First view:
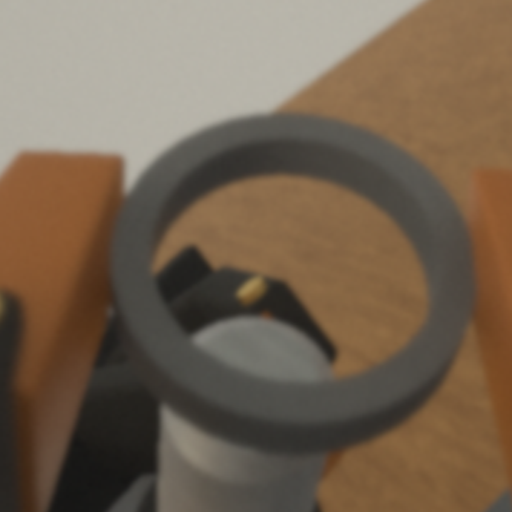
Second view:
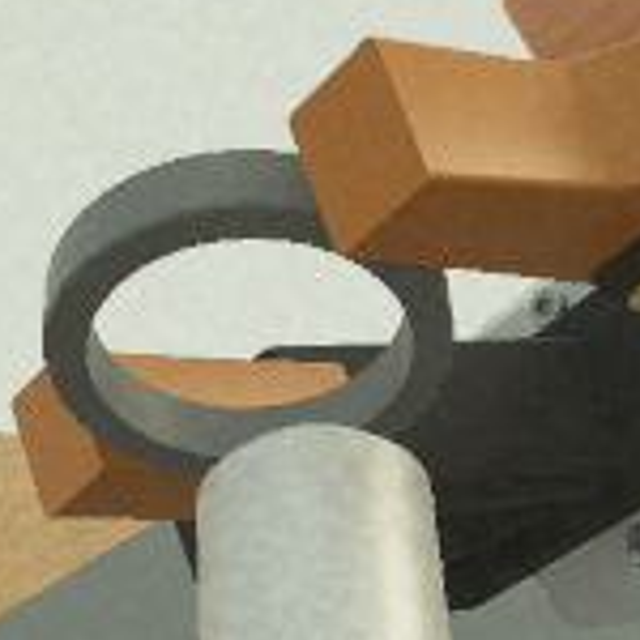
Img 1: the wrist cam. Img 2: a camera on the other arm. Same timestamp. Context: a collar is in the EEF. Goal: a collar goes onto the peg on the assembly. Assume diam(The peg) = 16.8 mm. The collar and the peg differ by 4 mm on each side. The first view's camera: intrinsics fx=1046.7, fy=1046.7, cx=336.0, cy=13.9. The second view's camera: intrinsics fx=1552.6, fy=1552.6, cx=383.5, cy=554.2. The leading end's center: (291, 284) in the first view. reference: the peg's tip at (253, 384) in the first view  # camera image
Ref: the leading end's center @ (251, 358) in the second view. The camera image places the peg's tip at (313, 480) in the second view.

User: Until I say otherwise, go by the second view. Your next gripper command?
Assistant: Shift the collar 4.0 mm to the right. Then guide it straight on.
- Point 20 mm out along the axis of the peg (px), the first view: (271, 259)
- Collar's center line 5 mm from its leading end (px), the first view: (296, 251)
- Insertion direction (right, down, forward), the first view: [-0.13, 0.74, 0.66]
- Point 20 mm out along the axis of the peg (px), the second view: (298, 280)
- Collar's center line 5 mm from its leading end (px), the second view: (249, 310)
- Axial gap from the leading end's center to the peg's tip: 11.8 mm
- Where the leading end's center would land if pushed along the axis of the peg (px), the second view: (257, 481)
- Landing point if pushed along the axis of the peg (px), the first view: (278, 354)
